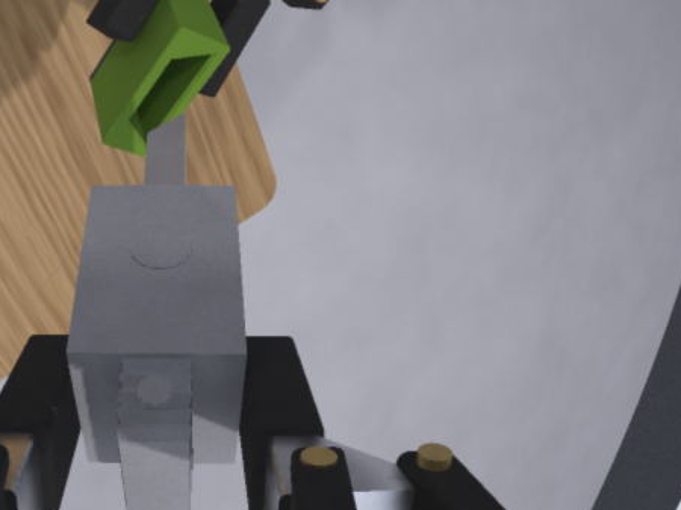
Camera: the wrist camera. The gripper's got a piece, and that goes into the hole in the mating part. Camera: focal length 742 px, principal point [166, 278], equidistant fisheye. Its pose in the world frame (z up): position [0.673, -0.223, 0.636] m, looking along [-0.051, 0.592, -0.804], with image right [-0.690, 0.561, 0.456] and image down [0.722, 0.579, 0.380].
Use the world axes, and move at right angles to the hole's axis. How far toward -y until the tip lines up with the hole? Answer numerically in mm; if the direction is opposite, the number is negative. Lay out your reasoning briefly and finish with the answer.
Move to the right ≈ 4.3 mm, along [-0.86, 0.35, 0.38]
Move away from the viewer ≈ 4.5 mm, along [0.22, 0.91, -0.34]
y: 4.3 × 0.35 + 4.5 × 0.91 = 5.6 mm
Answer: -5.6
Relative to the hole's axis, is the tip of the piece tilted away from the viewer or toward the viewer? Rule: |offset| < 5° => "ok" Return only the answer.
away
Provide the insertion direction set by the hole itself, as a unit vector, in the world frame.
[-0.46, -0.21, -0.86]
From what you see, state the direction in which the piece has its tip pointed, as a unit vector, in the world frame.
[-0.57, 0.02, -0.82]
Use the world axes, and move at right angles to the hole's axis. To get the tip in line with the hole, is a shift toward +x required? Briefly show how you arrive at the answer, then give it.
Move to the right ≈ 4.3 mm, along [-0.86, 0.35, 0.38]
Move away from the viewer ≈ 4.5 mm, along [0.22, 0.91, -0.34]
x: 4.3 × -0.86 + 4.5 × 0.22 = -2.7 mm
Answer: no
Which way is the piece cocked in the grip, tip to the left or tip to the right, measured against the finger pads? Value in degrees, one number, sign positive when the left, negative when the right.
0
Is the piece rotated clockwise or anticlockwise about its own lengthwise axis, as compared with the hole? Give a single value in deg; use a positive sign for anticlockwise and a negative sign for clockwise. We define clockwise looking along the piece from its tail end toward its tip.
32
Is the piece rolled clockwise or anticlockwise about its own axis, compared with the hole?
anticlockwise
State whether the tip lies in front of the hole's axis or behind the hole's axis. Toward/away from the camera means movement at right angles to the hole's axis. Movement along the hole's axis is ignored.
in front
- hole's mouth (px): [164, 97]
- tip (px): [167, 169]
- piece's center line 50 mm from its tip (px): [161, 330]
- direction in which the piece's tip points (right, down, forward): [0.02, -0.71, 0.70]
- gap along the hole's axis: 31.0 mm
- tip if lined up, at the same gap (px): [188, 176]
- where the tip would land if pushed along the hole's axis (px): [145, 89]
